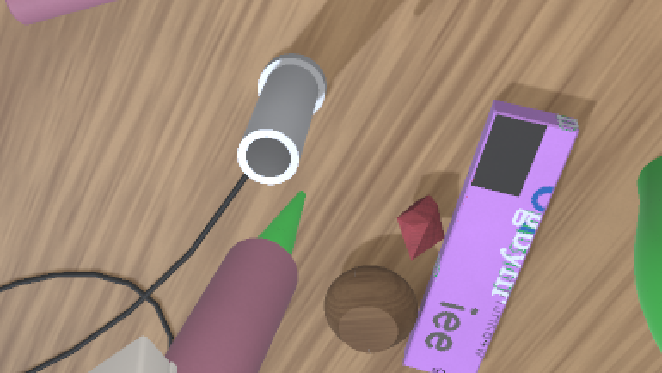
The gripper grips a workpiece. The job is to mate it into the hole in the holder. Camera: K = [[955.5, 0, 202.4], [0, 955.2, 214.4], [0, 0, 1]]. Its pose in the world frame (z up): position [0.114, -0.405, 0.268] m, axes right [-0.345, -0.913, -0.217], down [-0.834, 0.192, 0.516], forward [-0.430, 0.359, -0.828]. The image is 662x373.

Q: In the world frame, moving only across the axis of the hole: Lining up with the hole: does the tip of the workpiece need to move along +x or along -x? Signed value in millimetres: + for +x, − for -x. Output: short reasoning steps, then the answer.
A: Move right ≈ -11.4 mm, along [-0.54, -0.84, 0.00]
Move farther from the camera ≈ -7.0 mm, along [-0.84, 0.54, 0.00]
x: -11.4 × -0.54 + -7.0 × -0.84 = 12.0 mm
Answer: +12.0

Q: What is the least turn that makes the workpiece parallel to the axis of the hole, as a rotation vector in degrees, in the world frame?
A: [3, -7, 0]

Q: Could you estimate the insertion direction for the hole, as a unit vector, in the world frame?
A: [0.00, 0.00, -1.00]

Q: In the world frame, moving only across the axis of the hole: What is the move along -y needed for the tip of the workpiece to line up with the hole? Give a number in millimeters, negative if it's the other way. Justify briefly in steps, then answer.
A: Move right ≈ -11.4 mm, along [-0.54, -0.84, 0.00]
Move farther from the camera ≈ -7.0 mm, along [-0.84, 0.54, 0.00]
y: -11.4 × -0.84 + -7.0 × 0.54 = 5.8 mm
Answer: -5.8

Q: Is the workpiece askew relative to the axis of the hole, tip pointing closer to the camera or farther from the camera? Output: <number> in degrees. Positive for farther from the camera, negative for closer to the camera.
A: +4

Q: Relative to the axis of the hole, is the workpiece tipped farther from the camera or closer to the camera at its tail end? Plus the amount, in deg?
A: Closer, 4°

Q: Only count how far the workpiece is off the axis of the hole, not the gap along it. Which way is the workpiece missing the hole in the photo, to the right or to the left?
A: It's missing it to the right.

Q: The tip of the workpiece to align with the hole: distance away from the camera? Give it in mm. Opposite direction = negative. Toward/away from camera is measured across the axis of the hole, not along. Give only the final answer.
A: -7.0

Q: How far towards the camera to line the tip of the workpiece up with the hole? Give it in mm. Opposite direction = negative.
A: +7.0

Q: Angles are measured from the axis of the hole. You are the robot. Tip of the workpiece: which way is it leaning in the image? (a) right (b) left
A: a

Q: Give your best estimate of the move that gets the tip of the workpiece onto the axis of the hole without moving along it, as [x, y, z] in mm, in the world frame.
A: [12.0, 5.8, 0.0]
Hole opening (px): [268, 157]
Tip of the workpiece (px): [301, 195]
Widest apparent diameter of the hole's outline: 45 px
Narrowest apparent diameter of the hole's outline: 39 px
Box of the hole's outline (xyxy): [245, 137, 290, 177]
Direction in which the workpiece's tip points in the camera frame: [0.30, -0.42, 0.86]
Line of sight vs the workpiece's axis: 27°
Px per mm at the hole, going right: 3.8
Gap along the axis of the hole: 1.9 mm
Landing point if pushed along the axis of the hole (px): [302, 191]
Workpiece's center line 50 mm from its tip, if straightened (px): [272, 307]
